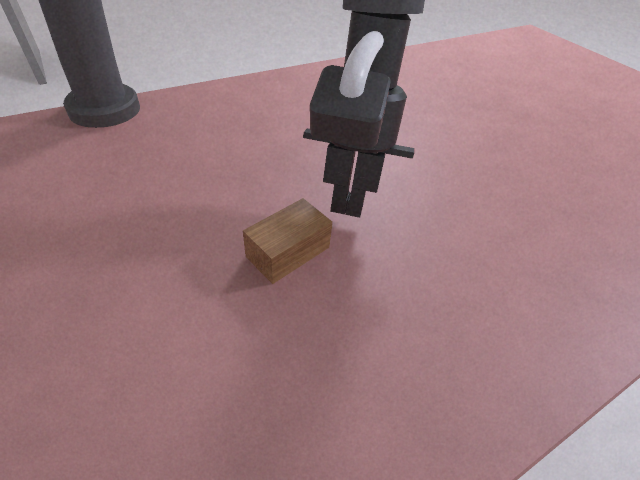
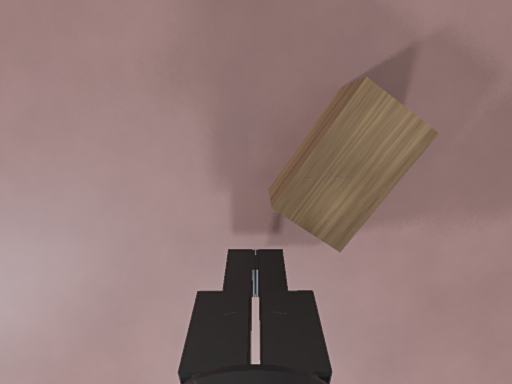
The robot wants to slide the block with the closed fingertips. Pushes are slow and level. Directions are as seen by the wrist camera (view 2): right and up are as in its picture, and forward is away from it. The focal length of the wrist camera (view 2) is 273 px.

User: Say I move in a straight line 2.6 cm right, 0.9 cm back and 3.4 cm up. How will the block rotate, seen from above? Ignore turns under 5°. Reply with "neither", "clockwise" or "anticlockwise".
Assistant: neither

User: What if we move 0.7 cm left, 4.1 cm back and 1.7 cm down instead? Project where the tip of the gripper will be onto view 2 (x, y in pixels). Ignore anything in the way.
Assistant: (238, 326)
